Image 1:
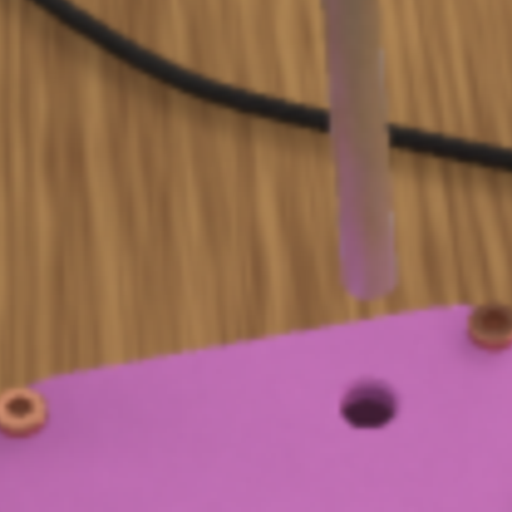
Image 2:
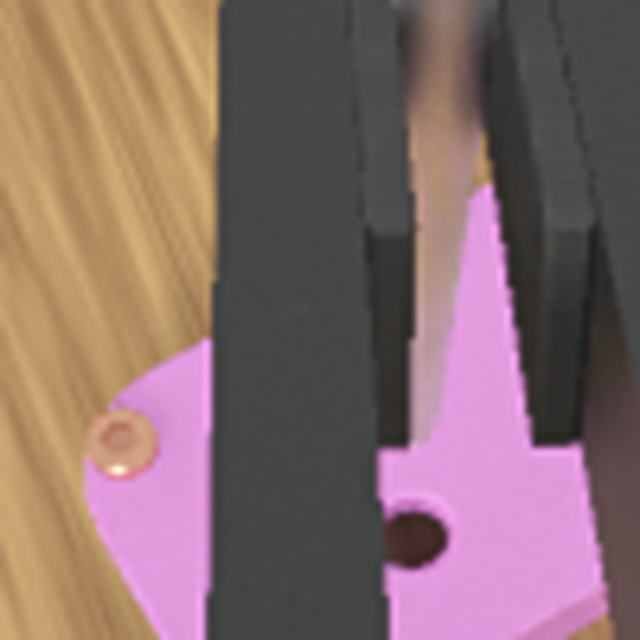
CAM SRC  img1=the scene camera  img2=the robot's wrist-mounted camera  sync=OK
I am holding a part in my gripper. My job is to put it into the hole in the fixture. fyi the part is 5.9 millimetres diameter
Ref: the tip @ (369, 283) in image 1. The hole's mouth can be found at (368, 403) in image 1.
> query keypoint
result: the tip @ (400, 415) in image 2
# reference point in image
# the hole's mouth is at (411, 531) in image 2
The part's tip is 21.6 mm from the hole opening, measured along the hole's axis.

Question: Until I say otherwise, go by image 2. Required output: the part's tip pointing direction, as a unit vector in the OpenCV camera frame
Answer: [0.00, 0.55, 0.83]
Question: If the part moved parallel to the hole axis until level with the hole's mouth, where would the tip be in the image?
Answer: (412, 521)
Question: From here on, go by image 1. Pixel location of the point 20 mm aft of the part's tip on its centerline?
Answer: (360, 147)
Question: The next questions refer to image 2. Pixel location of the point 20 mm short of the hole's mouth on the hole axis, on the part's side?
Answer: (400, 434)
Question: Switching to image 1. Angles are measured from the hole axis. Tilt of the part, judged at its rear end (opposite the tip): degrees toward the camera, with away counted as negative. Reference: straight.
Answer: -3°
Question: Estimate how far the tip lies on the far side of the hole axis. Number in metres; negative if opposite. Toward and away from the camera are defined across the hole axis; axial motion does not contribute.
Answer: -0.0008
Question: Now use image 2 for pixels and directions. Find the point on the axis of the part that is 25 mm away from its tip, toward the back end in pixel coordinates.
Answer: (416, 271)
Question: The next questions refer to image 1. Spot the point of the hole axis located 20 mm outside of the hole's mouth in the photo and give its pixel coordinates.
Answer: (372, 287)
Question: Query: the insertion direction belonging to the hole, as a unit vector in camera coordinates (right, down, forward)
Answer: [0.00, 0.63, 0.77]
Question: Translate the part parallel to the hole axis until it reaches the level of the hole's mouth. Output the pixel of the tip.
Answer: (365, 408)
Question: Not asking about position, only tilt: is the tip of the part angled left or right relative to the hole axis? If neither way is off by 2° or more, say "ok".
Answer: Right
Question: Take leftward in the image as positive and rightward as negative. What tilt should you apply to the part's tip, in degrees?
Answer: 4°
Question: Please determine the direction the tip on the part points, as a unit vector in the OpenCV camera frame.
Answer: [0.08, 0.68, 0.73]
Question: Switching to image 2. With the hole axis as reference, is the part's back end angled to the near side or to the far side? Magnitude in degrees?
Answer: 3° to the near side
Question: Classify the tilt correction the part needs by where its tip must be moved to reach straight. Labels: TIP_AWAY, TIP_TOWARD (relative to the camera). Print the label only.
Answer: TIP_TOWARD
